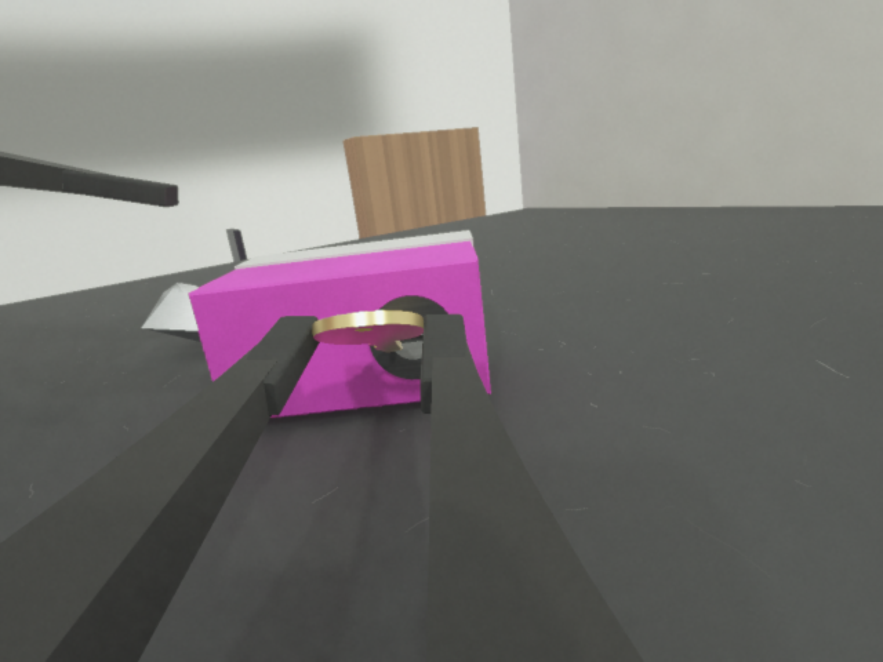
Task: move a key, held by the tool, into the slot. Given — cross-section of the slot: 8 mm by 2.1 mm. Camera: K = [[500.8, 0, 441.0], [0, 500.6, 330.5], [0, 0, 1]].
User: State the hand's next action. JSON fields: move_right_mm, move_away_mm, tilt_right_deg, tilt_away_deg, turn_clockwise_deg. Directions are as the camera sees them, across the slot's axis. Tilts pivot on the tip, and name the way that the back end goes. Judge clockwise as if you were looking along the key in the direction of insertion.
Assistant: {"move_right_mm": 6.0, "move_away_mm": -3.7, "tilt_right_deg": 8, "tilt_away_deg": 26, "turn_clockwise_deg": -1}

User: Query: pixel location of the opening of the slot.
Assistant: (412, 339)

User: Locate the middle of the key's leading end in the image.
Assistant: (390, 349)

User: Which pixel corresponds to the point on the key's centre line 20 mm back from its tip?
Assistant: (380, 339)

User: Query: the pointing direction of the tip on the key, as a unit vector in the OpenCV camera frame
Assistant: [0.04, 0.17, 0.99]

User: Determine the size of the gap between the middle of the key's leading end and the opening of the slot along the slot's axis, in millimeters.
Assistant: 3.2

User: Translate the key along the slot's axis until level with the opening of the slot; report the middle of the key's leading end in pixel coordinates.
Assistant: (391, 345)

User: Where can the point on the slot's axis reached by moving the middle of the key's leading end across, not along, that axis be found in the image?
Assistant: (411, 342)

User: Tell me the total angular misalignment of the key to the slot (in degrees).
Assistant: 27
